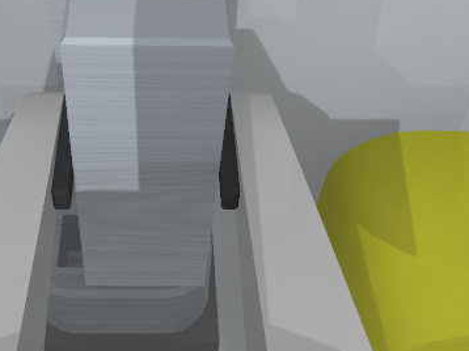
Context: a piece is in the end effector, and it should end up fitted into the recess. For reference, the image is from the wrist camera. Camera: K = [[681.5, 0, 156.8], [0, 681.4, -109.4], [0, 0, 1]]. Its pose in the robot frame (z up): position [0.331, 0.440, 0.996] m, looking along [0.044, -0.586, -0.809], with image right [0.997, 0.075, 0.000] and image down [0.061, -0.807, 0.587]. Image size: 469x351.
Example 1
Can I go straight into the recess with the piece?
Not yet. Move the piece 5.0 mm left and 5.7 mm away from the camera. Then push it straight in.
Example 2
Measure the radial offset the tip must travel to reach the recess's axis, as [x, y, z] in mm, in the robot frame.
[-5.4, -0.4, -5.4]
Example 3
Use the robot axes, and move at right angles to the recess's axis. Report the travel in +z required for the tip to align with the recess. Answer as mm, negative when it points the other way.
-5.4
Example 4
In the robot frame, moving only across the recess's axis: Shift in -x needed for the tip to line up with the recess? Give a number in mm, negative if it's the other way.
5.4
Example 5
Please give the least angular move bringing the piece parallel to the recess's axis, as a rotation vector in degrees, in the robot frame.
[-1, 0, 1]
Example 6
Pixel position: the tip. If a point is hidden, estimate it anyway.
[145, 262]
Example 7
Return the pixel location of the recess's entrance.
[118, 240]
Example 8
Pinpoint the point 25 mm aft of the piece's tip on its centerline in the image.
[146, 191]
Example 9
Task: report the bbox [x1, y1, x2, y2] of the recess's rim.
[56, 214, 177, 267]
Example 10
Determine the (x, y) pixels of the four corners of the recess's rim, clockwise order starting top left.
[62, 214], [176, 214], [177, 267], [56, 267]
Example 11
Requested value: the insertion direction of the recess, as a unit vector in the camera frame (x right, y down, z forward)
[0.00, 0.81, 0.59]
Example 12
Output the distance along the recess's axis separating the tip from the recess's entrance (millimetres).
2.3 mm
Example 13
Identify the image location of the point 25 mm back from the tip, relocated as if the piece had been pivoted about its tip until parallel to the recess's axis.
[144, 189]
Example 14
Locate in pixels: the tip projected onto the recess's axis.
[117, 234]
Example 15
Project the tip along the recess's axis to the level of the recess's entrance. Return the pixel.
[145, 268]
